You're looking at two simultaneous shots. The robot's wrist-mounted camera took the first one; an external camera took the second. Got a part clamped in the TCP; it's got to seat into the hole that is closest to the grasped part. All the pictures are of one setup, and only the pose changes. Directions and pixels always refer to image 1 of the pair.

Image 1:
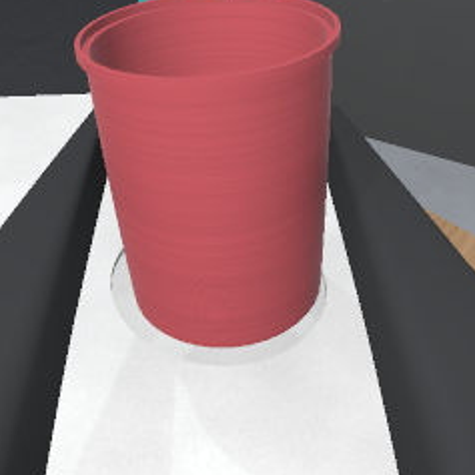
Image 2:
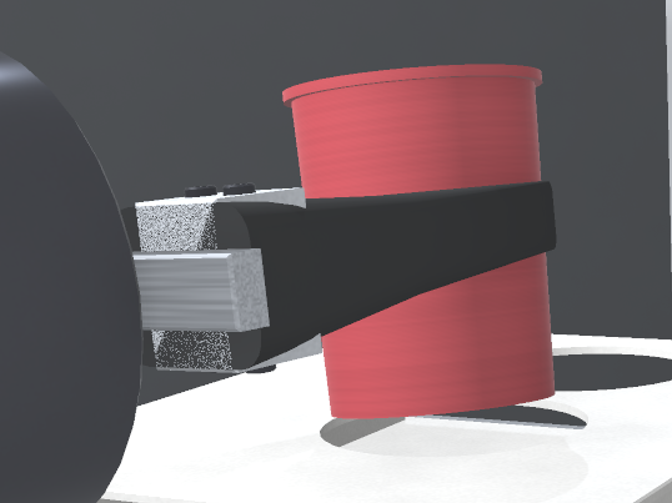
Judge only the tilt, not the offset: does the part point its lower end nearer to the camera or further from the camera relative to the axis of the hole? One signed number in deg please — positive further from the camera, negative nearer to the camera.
-3
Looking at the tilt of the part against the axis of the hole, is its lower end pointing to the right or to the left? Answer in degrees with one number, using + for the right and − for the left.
+7
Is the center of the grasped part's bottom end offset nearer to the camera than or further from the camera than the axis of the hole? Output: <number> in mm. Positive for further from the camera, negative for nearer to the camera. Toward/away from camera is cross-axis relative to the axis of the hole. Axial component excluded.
-4.6
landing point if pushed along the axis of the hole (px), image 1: [225, 293]

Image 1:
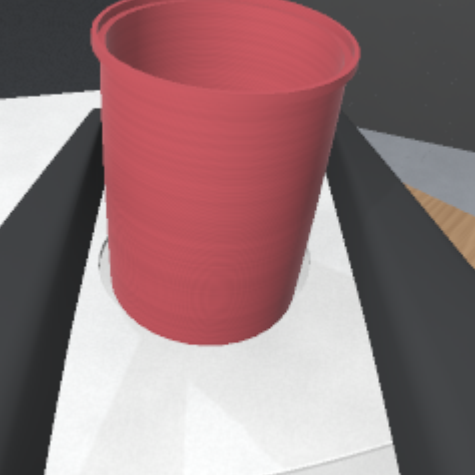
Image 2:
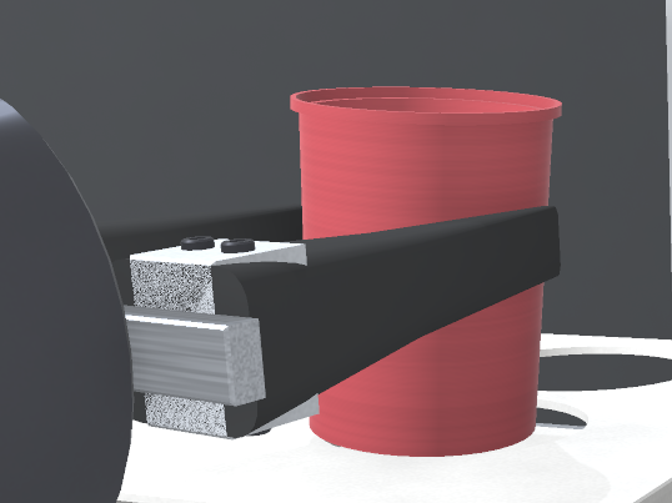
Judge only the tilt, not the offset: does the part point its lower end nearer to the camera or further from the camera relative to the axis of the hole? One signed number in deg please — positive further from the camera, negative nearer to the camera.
0
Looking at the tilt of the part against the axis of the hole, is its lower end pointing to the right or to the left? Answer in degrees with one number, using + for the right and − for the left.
-5
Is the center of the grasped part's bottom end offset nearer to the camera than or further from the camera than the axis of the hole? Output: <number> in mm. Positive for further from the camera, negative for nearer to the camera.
-9.3
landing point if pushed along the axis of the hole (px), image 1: [203, 281]

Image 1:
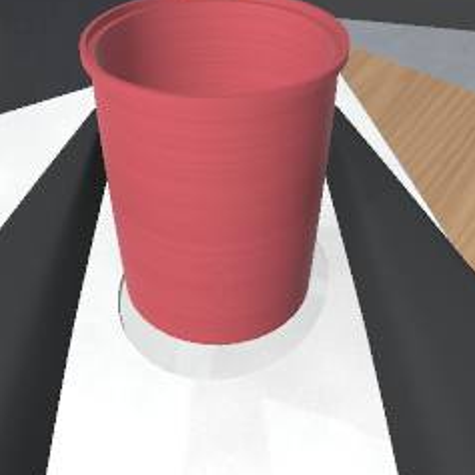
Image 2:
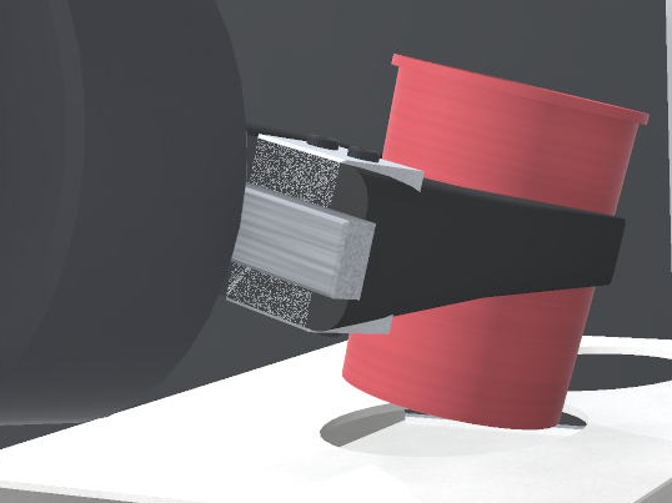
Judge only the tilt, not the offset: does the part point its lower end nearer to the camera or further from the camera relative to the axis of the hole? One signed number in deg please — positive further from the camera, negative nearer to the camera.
-7
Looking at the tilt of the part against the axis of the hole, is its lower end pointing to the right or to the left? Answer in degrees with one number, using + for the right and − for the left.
-14
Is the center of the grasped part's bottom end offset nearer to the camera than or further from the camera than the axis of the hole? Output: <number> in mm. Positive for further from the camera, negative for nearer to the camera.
-1.3
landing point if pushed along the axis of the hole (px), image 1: [222, 286]
